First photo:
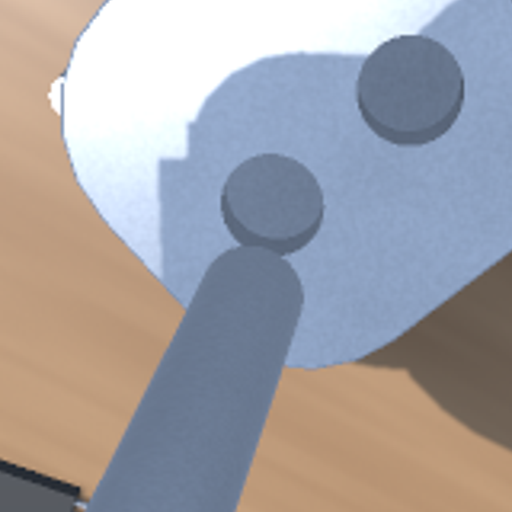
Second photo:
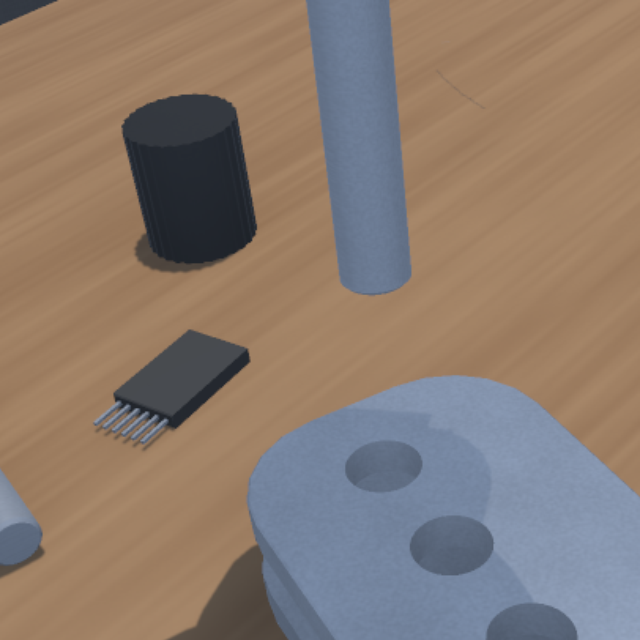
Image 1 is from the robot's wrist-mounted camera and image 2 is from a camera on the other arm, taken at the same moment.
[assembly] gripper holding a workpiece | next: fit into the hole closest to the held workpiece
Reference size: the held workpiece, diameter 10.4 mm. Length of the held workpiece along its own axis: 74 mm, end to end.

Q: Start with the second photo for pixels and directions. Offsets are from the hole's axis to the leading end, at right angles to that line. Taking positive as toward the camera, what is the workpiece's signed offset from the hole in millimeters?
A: +0.9 mm
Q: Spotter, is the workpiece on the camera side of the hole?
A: Yes
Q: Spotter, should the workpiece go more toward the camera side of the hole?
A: No
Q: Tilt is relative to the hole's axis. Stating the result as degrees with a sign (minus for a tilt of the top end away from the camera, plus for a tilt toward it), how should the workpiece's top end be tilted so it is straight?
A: +5°
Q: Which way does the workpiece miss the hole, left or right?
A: right
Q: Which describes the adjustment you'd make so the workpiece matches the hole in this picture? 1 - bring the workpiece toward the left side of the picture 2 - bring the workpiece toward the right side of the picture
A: 1
